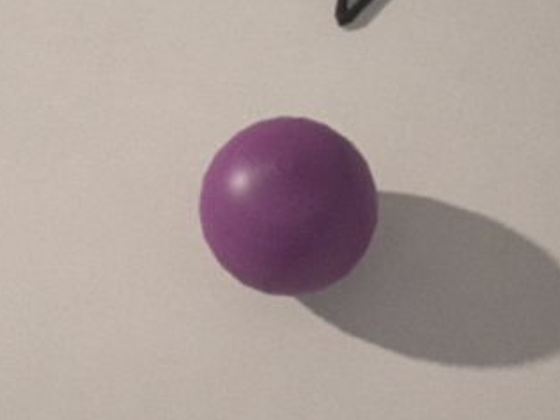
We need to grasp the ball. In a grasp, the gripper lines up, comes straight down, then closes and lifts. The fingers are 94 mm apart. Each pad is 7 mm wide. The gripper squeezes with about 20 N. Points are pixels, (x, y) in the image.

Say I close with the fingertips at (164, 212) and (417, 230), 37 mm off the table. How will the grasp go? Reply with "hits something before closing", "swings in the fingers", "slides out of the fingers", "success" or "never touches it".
success
